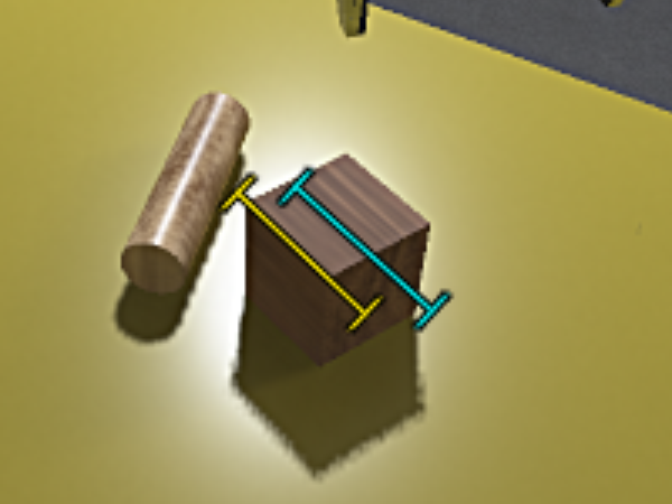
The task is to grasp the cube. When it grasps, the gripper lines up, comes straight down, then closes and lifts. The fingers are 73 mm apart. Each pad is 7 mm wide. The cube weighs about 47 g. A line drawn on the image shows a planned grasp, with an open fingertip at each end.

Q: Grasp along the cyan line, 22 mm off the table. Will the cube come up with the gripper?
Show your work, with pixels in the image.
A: Open fingertips: (295, 186) and (432, 310)
Way in: clear.
The fingers overlap it by 20 mm from their tips.
Width at the pads: 42 mm
Once gripped, the pads press on it head-on.
Weight: about 47 g
Center of mass: (333, 259), 11 mm horizontally from the middle of where it's gripped
The pads can hold that.
Answer: Yes
